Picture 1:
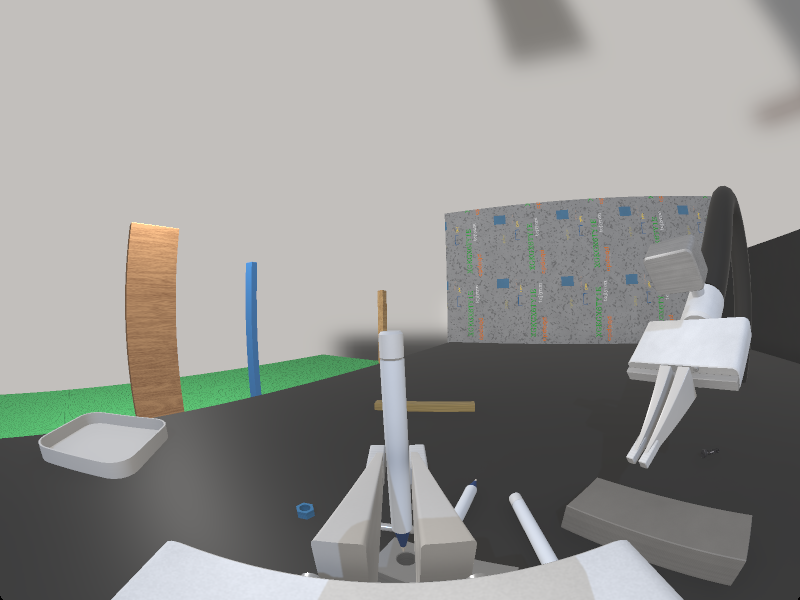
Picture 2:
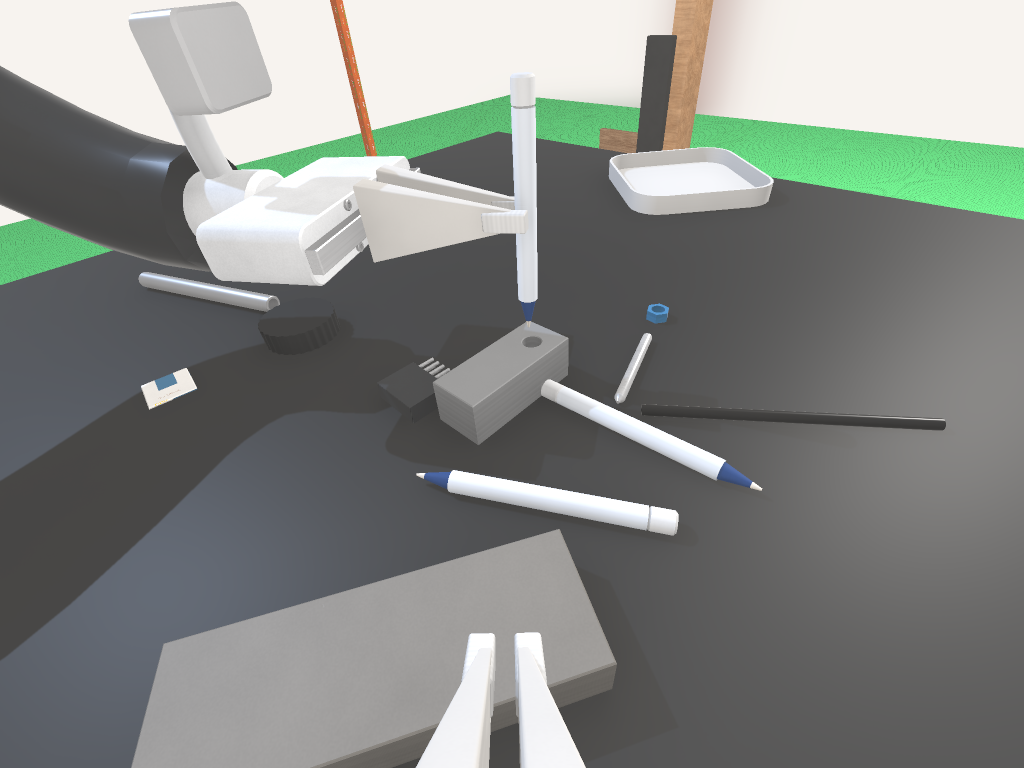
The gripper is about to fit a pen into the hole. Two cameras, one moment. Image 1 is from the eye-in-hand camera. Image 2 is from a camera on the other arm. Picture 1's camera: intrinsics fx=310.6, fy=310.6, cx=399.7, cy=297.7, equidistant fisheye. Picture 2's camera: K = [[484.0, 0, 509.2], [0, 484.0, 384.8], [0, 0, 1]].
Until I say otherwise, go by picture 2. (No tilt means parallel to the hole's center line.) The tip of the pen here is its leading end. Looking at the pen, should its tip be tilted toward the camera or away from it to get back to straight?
away
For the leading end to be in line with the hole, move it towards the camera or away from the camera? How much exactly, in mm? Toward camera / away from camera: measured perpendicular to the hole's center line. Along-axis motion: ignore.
2.0 mm towards
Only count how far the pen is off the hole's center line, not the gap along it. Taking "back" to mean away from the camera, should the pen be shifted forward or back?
forward
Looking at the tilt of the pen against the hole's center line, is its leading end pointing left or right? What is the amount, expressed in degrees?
1° left
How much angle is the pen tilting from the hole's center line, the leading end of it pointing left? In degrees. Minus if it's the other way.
1
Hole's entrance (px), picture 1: (406, 558)
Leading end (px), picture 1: (403, 550)
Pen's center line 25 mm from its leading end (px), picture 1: (401, 516)
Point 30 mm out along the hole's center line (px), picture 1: (406, 519)
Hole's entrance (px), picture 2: (531, 341)
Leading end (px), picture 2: (528, 326)
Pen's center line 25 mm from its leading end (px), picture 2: (527, 284)
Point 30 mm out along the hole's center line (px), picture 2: (529, 292)
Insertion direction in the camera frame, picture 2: [0.06, 0.77, 0.64]
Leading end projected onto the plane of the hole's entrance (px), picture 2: (529, 339)
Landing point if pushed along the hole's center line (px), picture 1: (403, 560)
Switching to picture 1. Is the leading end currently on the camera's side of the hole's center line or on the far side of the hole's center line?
Camera's side
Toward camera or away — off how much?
1.7 mm toward the camera.
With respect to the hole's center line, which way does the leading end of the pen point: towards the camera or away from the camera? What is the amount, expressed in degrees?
1° towards
